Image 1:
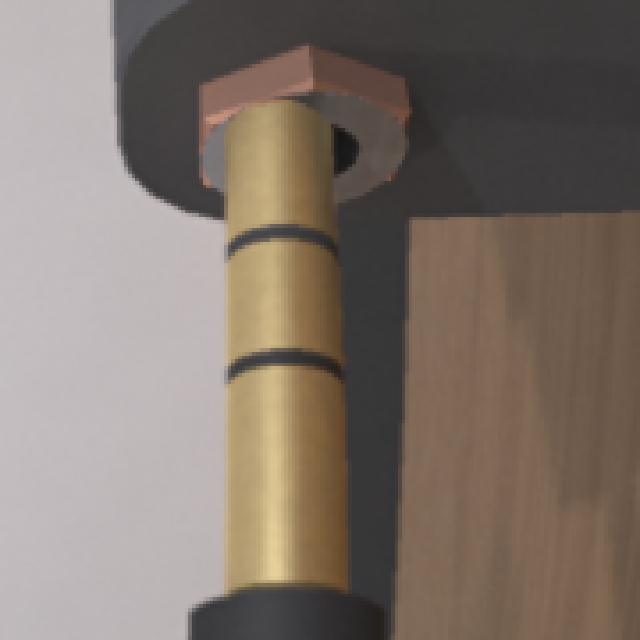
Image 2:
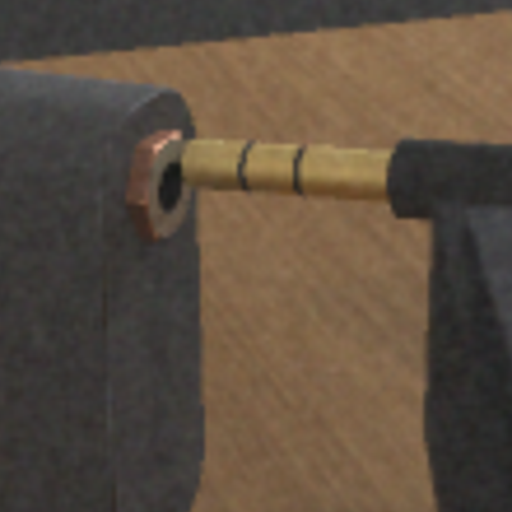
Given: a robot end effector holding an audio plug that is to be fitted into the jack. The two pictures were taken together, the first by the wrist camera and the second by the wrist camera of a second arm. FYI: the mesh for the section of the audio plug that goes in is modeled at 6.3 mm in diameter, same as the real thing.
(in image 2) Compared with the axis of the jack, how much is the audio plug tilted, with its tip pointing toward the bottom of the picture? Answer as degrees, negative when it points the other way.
3
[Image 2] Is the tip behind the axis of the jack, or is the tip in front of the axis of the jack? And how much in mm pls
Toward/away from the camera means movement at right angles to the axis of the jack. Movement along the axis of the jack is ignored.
behind, 3 mm
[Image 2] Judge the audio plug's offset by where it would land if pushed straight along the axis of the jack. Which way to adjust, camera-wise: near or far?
Near.
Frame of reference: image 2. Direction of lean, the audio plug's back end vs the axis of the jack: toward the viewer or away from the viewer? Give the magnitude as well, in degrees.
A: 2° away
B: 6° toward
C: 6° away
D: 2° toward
D
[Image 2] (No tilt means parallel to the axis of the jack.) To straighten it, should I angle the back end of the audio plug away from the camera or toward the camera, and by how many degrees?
Away from the camera, 2 degrees
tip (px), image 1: (277, 120)
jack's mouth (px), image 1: (304, 154)
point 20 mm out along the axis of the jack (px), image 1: (337, 454)
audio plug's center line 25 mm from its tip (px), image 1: (286, 523)
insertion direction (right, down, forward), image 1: [-0.02, -0.88, 0.47]
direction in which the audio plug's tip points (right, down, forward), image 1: [0.04, -0.89, 0.45]
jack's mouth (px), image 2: (170, 186)
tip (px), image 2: (186, 162)
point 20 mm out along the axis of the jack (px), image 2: (314, 206)
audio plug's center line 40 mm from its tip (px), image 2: (479, 183)
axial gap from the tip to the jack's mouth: 0 mm
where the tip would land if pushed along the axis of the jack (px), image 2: (184, 162)
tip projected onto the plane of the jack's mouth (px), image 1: (277, 116)
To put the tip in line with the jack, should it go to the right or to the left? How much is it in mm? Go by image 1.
right, 1 mm
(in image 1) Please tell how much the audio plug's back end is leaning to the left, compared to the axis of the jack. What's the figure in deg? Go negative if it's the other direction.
4
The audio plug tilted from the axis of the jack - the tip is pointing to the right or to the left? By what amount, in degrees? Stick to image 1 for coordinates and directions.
right, 4°
